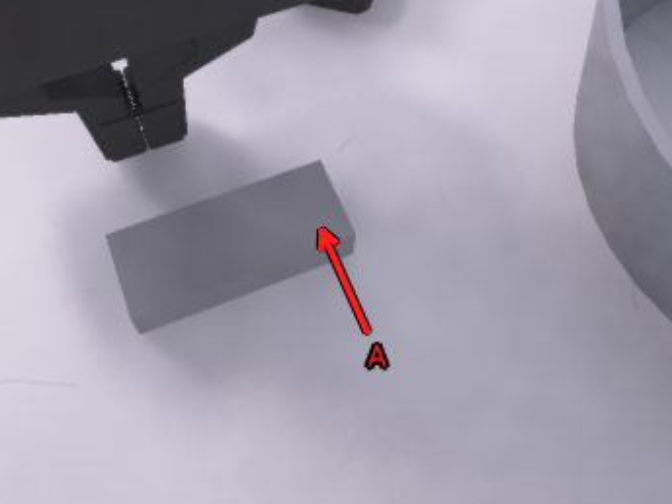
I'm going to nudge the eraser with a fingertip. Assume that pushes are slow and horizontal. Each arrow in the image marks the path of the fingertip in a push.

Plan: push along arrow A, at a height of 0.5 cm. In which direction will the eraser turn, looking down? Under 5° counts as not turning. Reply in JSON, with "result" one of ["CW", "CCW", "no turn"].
{"result": "CCW"}
